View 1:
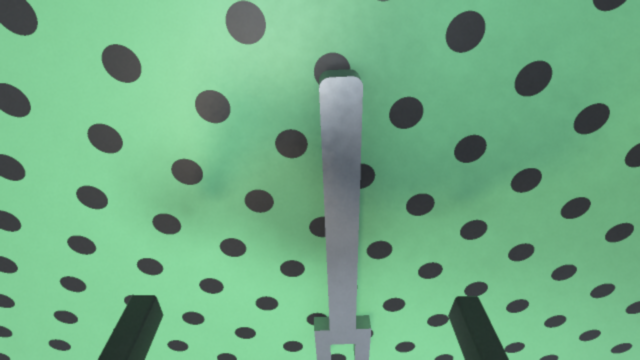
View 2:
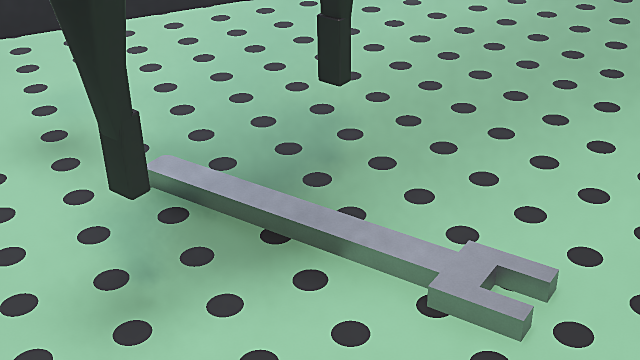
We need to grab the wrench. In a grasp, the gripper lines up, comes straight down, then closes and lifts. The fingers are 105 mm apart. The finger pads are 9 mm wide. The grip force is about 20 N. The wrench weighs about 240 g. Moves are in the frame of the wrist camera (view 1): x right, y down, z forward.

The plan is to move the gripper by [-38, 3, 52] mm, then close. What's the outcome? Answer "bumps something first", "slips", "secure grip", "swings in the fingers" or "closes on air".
bumps something first

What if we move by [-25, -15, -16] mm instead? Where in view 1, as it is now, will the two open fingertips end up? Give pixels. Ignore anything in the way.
[53, 275] and [391, 277]

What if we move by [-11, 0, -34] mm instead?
[55, 354] and [460, 354]

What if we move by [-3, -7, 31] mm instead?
[187, 263] and [418, 264]

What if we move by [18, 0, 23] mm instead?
[229, 285] and [472, 286]
